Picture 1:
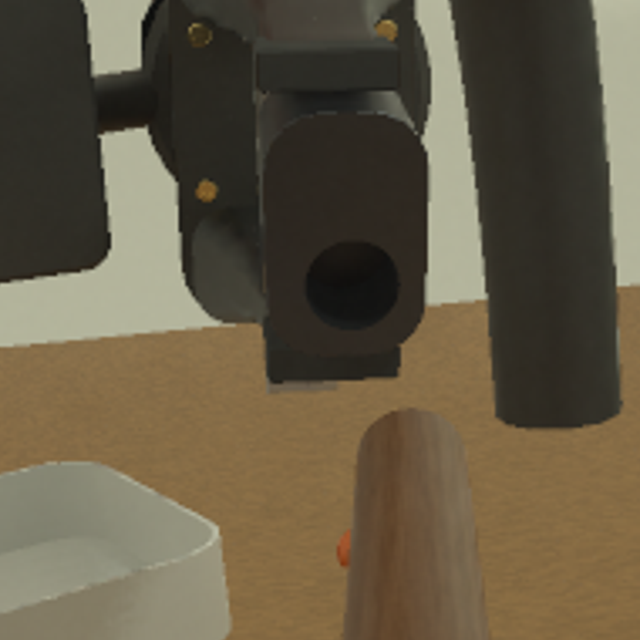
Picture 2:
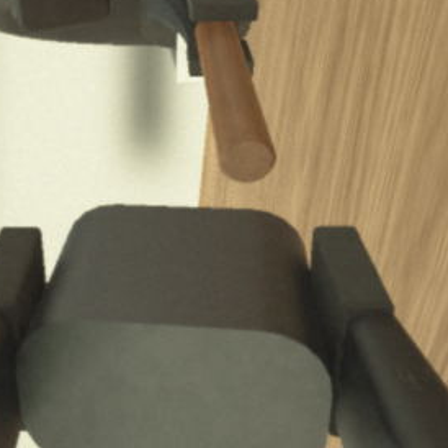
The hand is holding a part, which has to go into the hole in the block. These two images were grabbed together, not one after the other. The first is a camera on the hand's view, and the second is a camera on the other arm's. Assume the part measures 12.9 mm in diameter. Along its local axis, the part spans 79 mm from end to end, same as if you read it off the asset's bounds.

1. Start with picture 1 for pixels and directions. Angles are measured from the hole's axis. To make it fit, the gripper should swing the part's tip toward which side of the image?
Left
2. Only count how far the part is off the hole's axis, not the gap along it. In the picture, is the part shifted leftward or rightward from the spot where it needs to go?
It's shifted rightward.
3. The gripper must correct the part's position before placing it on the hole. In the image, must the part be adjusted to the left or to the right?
To the left
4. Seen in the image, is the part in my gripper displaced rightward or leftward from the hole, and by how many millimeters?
Rightward, 1.6 mm
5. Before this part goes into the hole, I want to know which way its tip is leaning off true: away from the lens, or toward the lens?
Away from the lens
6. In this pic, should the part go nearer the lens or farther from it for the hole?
Nearer
